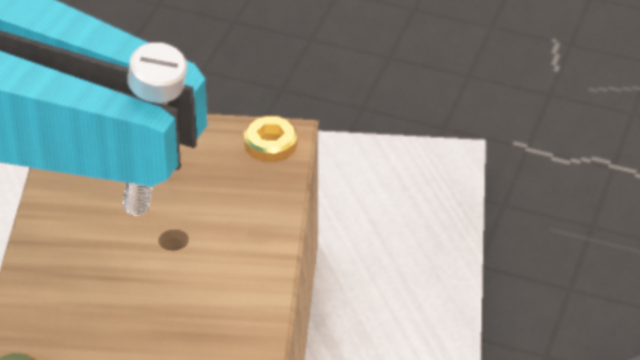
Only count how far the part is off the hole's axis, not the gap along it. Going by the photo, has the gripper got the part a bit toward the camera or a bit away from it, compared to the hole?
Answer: A bit toward the camera, 6.5 mm.

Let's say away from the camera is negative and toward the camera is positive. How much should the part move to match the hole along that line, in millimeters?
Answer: -6.5 mm

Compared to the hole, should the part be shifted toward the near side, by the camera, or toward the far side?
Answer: Toward the far side, 6.5 mm.

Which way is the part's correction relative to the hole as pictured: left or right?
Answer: Right

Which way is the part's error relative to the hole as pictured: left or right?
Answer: Left

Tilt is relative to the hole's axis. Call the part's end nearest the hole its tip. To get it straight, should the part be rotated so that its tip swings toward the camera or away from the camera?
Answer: Toward the camera

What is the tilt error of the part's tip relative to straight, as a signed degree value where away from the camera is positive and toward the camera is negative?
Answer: +10°

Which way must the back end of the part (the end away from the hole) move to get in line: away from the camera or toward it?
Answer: Away from the camera

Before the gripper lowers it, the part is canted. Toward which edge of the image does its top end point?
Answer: Right

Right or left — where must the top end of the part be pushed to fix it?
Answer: It must be pushed to the left.

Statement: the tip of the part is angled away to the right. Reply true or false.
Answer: false
